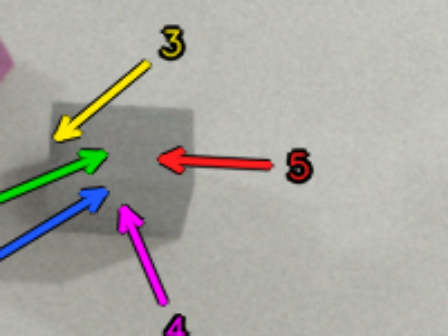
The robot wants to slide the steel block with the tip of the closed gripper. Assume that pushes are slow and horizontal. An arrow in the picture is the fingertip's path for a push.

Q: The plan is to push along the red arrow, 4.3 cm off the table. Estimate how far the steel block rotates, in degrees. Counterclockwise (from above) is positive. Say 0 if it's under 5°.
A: 0

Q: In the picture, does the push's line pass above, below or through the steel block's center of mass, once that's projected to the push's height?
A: Through it

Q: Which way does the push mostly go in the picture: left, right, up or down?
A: left

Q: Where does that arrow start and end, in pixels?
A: From [268, 165] to [162, 159]
